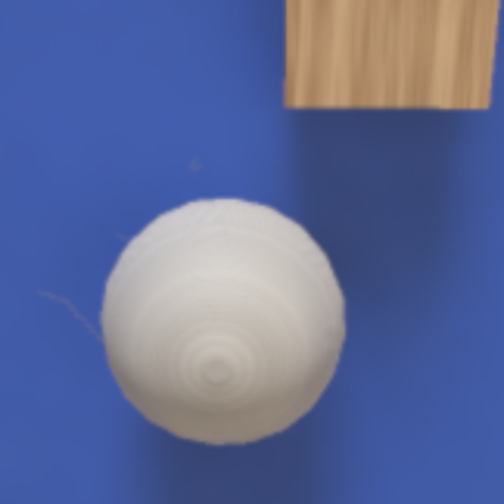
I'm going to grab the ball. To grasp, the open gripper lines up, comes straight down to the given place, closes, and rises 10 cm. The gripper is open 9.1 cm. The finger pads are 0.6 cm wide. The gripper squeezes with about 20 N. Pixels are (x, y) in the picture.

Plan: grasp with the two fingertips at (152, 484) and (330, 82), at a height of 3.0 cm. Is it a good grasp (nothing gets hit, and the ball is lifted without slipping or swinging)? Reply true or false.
true
